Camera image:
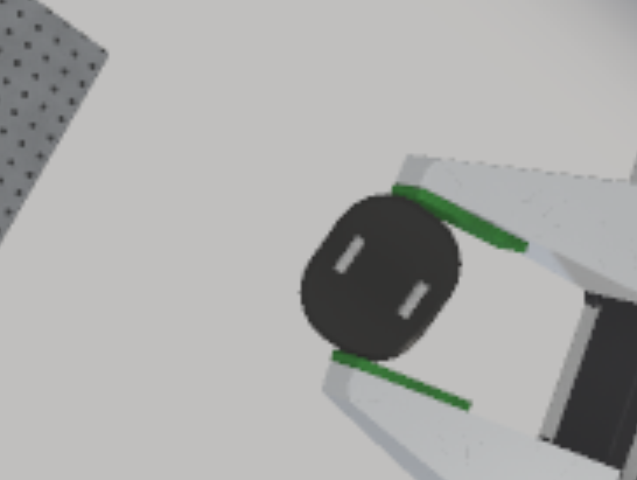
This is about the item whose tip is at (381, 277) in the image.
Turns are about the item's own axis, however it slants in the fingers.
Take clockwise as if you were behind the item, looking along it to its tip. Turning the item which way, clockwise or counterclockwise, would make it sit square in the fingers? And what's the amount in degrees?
16° clockwise
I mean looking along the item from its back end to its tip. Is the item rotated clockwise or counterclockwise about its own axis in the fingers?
counterclockwise
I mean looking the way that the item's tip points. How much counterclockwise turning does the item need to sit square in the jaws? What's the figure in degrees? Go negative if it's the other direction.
-16
